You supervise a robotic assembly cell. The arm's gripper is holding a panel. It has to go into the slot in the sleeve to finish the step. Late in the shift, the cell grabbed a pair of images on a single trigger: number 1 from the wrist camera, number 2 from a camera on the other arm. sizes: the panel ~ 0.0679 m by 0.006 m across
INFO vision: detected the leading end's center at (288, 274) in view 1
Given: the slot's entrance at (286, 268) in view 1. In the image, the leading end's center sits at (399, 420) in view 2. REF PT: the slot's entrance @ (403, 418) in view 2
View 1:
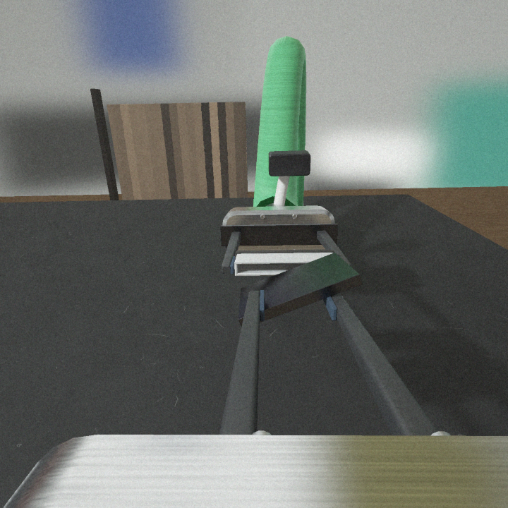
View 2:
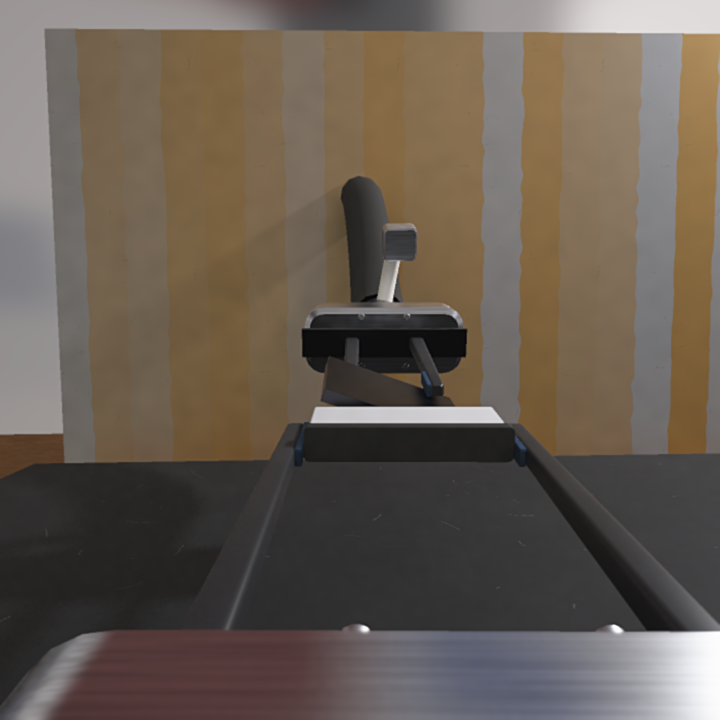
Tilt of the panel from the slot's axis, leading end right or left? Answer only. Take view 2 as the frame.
right
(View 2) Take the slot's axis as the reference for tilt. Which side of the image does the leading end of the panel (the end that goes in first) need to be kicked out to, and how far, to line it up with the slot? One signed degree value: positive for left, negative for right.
2°
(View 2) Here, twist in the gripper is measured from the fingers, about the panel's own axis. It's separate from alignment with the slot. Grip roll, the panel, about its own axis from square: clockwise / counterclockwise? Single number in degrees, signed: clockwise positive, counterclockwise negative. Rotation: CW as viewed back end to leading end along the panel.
-20
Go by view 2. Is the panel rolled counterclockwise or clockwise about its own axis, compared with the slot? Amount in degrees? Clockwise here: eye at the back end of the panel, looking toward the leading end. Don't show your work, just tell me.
20° counterclockwise
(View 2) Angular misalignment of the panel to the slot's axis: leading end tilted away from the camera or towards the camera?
away
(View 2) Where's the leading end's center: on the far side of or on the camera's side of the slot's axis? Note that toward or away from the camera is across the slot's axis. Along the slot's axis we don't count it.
far side
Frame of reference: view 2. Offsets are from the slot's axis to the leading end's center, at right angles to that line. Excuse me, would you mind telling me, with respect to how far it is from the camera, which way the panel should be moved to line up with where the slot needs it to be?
Nearer the camera
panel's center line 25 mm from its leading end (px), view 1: (293, 285)
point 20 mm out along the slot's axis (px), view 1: (288, 277)
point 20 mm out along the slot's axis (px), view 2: (399, 403)
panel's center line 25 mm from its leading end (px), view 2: (393, 400)
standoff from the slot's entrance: 5 mm
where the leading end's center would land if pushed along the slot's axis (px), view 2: (400, 424)
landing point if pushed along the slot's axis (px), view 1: (288, 272)
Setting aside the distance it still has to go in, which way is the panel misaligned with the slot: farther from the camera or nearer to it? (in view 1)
Farther
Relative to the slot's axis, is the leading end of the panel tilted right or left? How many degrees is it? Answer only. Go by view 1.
3° left
